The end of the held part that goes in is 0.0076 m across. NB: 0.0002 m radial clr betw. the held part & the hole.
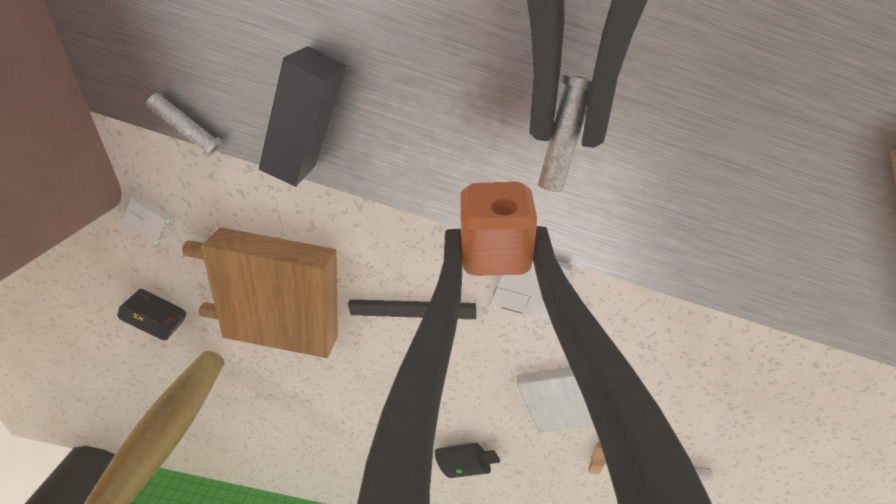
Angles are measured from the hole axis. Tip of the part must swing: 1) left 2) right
2

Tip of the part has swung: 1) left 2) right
1

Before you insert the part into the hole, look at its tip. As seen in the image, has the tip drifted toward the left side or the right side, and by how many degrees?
The left side, 9 degrees

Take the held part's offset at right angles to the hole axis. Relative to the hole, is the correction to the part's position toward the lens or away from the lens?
Toward the lens

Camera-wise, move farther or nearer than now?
Nearer

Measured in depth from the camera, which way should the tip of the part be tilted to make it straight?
Away from the camera

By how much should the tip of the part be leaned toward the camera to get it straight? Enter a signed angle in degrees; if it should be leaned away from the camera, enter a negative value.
-16°

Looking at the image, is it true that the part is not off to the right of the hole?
No

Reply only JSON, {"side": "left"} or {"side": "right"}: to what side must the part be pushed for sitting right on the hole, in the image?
{"side": "left"}
